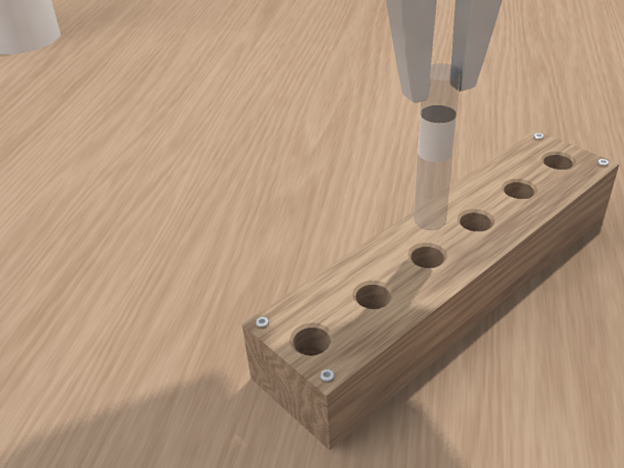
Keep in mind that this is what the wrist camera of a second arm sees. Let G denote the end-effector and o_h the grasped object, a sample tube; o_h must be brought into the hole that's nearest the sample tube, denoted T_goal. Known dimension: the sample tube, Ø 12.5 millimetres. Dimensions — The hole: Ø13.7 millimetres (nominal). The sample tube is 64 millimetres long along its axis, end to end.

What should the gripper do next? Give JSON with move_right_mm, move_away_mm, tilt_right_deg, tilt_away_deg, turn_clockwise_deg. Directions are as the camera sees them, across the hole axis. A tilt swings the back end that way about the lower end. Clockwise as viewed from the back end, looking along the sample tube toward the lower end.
{"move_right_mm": 0.1, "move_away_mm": -0.1, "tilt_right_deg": 0, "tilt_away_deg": 0, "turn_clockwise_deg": 0}
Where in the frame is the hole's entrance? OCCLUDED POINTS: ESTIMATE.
[427, 255]
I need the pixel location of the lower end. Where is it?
[429, 221]
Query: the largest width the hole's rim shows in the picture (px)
34
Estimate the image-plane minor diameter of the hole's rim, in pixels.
22
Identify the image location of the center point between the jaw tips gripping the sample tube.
[439, 92]
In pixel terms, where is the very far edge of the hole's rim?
[428, 244]
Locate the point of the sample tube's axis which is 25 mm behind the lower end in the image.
[434, 168]
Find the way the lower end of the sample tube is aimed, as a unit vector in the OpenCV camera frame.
[0.05, 0.77, 0.63]
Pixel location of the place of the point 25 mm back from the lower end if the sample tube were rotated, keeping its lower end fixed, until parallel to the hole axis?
[434, 168]
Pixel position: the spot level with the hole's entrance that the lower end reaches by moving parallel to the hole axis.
[427, 254]
